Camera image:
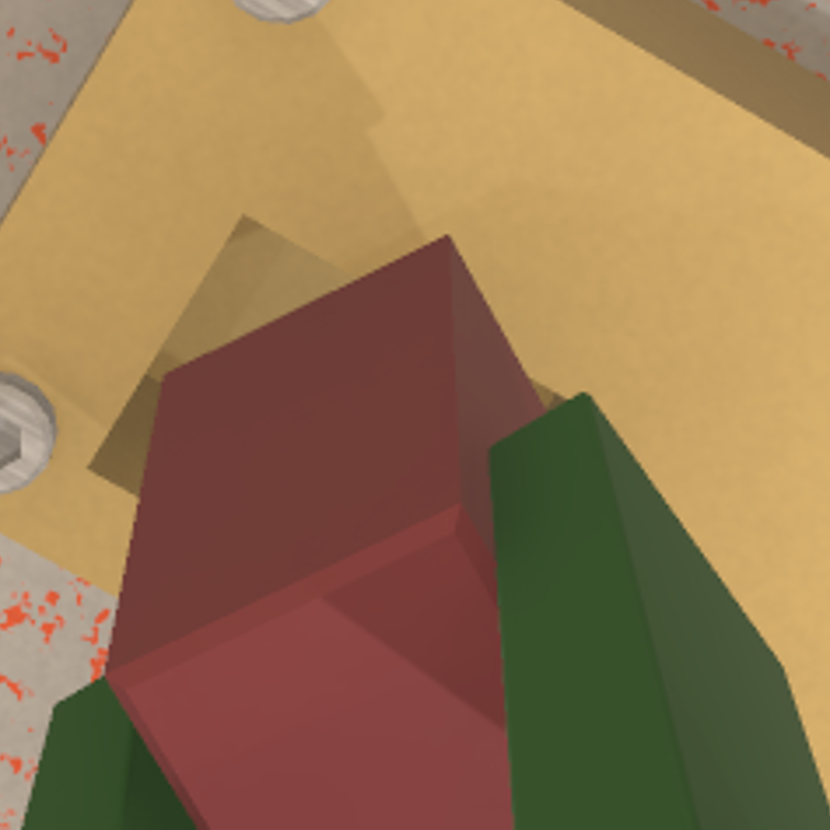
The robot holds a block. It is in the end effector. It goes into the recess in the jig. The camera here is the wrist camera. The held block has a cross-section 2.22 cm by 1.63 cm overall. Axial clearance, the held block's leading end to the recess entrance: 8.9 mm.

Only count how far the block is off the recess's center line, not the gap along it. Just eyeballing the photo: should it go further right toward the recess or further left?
It should go further left.
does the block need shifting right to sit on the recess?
no
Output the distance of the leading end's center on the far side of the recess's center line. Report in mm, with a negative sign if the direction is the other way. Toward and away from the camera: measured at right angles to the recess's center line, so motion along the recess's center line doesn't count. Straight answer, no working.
-3
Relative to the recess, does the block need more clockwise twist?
No.
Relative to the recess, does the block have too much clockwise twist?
Yes.
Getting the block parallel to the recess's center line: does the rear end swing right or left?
Left
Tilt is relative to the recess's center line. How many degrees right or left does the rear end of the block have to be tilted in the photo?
3° left.
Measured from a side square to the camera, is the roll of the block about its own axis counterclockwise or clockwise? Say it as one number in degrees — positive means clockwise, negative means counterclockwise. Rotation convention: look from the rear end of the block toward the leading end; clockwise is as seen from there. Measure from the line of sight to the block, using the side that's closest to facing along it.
-27
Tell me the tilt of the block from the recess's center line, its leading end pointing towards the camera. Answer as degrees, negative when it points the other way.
+1
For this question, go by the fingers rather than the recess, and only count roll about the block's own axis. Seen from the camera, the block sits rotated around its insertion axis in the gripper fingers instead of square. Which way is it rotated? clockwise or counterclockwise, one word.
clockwise
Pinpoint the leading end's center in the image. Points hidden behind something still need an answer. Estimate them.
(407, 477)
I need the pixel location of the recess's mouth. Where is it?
(347, 446)
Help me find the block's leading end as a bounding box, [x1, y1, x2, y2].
[183, 246, 626, 698]
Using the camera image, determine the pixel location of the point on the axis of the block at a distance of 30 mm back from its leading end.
(409, 804)
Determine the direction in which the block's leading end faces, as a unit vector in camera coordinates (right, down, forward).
[-0.02, -0.24, 0.97]
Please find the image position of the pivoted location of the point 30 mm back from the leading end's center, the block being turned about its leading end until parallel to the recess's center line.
(377, 788)
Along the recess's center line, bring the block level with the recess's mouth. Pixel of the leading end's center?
(414, 407)
